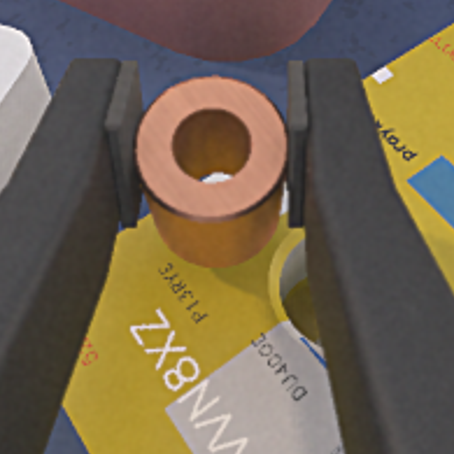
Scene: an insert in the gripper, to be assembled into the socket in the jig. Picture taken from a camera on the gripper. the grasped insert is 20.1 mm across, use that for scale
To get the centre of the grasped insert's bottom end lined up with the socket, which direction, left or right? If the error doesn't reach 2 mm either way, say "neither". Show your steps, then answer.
Bottom at [217, 204], socket at [346, 282]
Gap along the axis ≈ 5.8 mm
Pushed straight in, it lands at [219, 221]
Its miss has a component of 128.8 px left
Scale that way ≈ 6.31 px/mm
Offset = 128.8 / 6.31 = 20.4 mm
So: right
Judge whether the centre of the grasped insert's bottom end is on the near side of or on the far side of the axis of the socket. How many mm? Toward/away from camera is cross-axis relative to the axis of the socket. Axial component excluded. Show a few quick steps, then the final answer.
Bottom at [217, 204], socket at [346, 282]
Gap along the axis ≈ 5.8 mm
Pushed straight in, it lands at [219, 221]
Its miss has a component of 55.7 px to the far side
Scale that way ≈ 5.81 px/mm
Offset = 55.7 / 5.81 = 9.6 mm
So: 9.6 mm to the far side
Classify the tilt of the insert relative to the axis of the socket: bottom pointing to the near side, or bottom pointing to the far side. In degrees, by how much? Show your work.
If it were straight, the insert would be seen about 29° from end-on
It's seen about 18° from end-on
Its rear end leans 29 - 18 = 11° to the near side, so its bottom points to the far side
So: 11° to the far side
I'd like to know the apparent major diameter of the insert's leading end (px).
128
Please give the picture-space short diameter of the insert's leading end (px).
122
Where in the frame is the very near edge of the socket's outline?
[347, 349]
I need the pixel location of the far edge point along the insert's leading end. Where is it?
[222, 145]
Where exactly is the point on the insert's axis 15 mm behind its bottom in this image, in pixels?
[214, 171]
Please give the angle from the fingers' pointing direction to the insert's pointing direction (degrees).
62
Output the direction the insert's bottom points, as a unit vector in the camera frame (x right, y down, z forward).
[-0.03, 0.43, 0.90]
